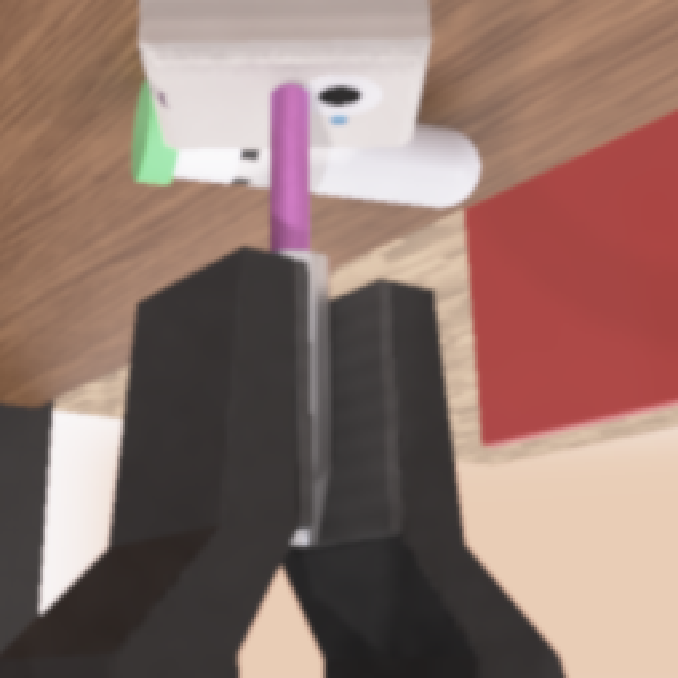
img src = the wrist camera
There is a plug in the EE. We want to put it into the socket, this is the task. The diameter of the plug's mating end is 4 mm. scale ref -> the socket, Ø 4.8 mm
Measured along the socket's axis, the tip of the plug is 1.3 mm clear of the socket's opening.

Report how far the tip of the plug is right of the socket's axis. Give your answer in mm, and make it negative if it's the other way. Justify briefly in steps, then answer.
Tip at [289, 88], socket at [340, 96]
Gap along the axis ≈ 1.3 mm
Pushed straight in, it lands at [289, 77]
Its miss has a component of 50.0 px left
Scale that way ≈ 9.58 px/mm
Offset = 50.0 / 9.58 = 5.2 mm
Final answer: -5.2
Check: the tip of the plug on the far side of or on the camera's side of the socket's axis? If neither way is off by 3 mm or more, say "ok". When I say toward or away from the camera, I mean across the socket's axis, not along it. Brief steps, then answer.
Tip at [289, 88], socket at [340, 96]
Gap along the axis ≈ 1.3 mm
Pushed straight in, it lands at [289, 77]
Its miss has a component of 20.3 px towards the camera
Scale that way ≈ 4.61 px/mm
Offset = 20.3 / 4.61 = 4.4 mm
Final answer: camera's side
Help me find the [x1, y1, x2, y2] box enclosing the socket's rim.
[317, 85, 362, 106]
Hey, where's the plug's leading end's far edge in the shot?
[290, 93]
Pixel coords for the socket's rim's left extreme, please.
[317, 96]
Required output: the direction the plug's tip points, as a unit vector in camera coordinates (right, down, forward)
[0.00, -0.96, 0.27]
